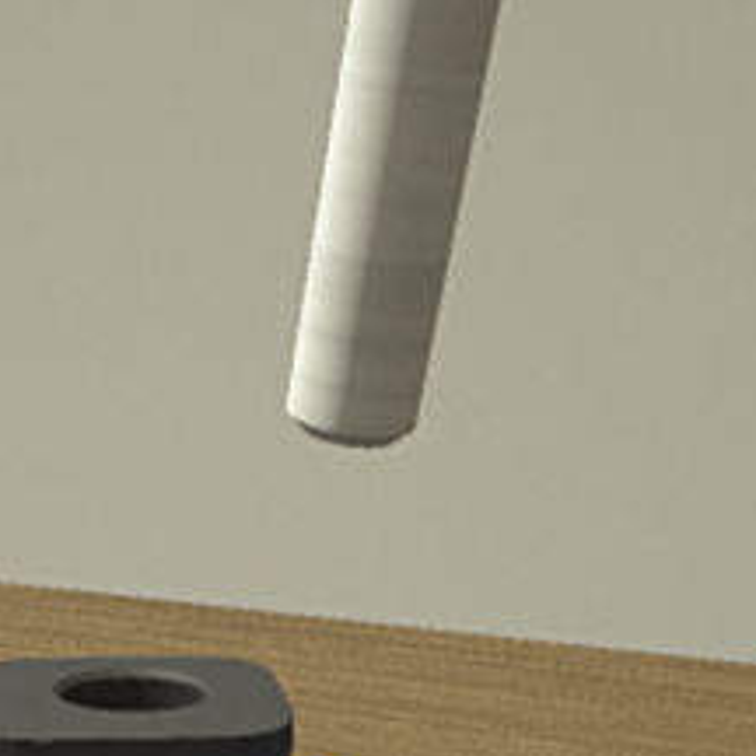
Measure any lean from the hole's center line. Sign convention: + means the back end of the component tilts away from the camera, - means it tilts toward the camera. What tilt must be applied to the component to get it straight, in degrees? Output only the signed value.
+10
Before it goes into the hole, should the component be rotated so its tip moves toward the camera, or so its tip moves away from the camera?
It should be rotated so its tip moves toward the camera.
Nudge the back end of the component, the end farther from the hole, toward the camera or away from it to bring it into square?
Away from it
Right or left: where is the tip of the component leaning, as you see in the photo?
left
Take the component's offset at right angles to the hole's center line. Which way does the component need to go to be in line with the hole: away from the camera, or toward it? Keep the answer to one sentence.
It needs to go toward the camera.
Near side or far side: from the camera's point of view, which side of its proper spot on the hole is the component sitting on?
Far side
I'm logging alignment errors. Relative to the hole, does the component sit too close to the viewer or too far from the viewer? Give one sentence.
It sits too far from the viewer.
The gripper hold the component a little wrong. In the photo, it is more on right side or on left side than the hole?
Right side
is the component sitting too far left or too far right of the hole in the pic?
too far right
